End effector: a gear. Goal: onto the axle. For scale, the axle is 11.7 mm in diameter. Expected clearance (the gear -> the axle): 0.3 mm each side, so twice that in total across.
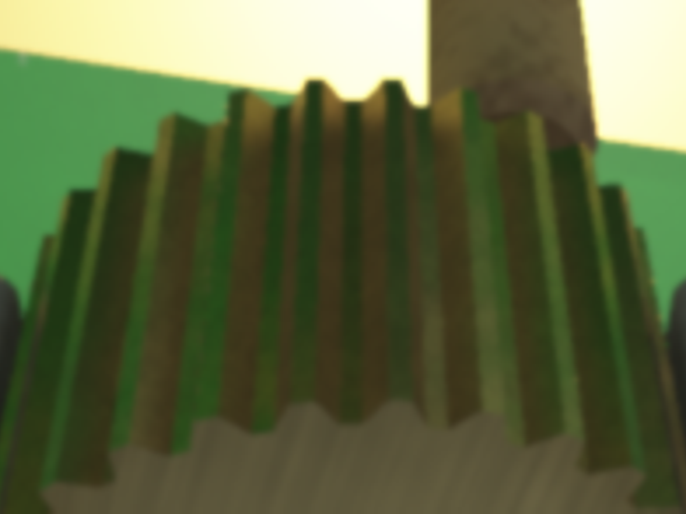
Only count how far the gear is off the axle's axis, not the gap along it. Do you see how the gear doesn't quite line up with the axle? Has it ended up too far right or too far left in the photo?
It's ended up too far left.

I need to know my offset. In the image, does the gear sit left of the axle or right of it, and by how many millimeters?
Left of it, 10.8 mm

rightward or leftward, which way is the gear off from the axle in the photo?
leftward

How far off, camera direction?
4.6 mm too far from the camera.

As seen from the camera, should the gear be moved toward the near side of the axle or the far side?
near

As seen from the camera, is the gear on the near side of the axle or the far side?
far

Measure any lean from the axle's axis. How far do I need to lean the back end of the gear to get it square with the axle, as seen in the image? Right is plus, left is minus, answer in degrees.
-2°

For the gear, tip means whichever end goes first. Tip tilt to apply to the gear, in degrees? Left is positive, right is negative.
-2°

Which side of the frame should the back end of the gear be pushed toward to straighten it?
Left
